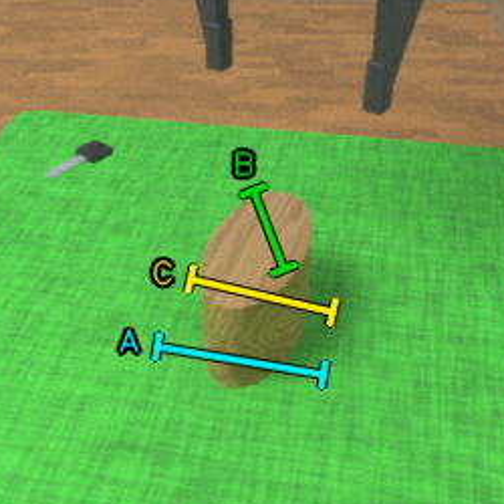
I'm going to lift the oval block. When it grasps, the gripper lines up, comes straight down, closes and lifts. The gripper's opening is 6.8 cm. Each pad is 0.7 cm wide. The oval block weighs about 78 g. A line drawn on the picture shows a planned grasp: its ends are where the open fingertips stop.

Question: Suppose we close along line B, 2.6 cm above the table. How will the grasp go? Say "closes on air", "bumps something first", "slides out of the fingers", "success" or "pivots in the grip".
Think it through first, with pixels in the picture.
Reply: Open fingertips: [253, 190] and [283, 269]
Way in: a finger hits the oval block at [295, 236].
Answer: bumps something first
